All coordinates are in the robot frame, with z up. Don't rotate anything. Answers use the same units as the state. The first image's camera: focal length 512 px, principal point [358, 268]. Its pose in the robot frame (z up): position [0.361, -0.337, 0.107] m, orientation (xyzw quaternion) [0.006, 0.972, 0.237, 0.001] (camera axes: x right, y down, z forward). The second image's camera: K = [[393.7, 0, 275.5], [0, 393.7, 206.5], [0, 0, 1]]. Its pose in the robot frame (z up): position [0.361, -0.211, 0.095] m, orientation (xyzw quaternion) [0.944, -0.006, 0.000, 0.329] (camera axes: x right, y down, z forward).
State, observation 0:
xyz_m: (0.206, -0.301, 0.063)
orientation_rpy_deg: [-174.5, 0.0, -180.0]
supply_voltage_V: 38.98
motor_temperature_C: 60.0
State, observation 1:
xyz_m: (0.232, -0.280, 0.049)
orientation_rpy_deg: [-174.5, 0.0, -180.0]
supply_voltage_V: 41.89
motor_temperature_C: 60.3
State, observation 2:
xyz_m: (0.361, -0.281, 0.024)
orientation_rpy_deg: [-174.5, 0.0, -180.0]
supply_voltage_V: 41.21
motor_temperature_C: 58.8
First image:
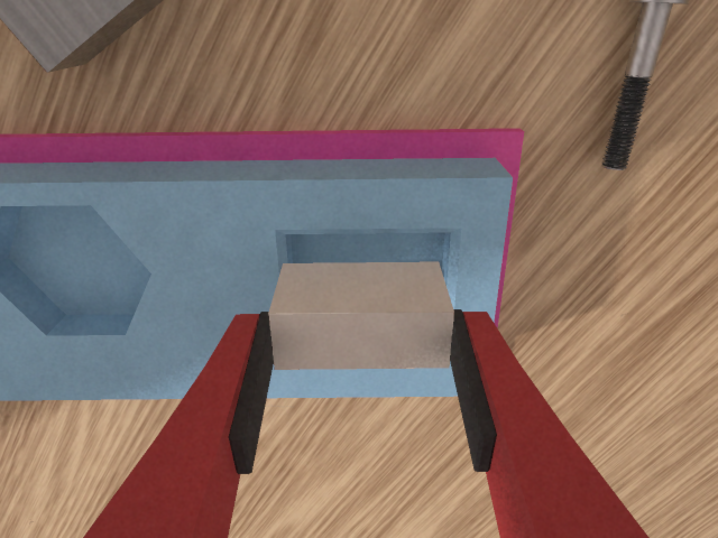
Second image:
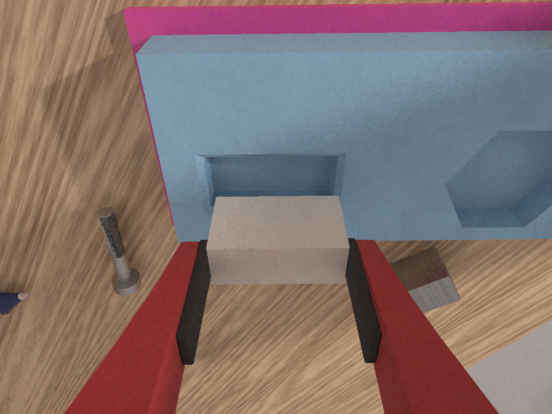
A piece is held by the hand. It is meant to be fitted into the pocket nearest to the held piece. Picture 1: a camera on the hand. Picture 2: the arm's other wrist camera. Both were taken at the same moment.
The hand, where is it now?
(0.361, -0.281, 0.024)
